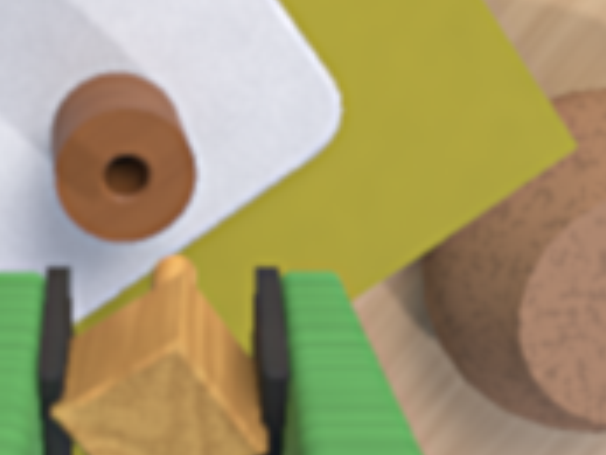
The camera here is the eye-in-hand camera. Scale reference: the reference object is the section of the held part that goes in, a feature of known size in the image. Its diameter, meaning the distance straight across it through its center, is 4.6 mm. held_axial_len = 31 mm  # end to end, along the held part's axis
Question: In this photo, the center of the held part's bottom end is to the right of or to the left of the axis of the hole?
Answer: right
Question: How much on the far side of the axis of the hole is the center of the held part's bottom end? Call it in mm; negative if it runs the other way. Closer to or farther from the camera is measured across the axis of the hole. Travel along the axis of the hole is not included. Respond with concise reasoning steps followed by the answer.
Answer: Tip at (174, 274), hole at (126, 177)
Gap along the axis ≈ 7.5 mm
Pushed straight in, it lands at (166, 247)
Its miss has a component of 77.9 px to the far side
Scale that way ≈ 8.51 px/mm
Offset = 77.9 / 8.51 = 9.2 mm
Final answer: +9.2
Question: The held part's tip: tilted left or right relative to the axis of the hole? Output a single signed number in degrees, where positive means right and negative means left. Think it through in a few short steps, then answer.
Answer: Tip at (174, 274)
30 mm back along its center line: (159, 430)
If it were straight, that would be at (213, 418)
The difference has a component of 55.5 px left
At about 11.78 px/mm, that's 55.5 / 11.78 = 4.7 mm
Its tail end leans asin(4.7 / 30) = 9° that way, so its tip points right
Final answer: +9
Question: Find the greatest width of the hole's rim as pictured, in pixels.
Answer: 46 px
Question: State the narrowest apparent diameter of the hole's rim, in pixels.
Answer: 43 px
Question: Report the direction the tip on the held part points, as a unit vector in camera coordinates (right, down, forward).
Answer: [0.05, -0.36, 0.93]
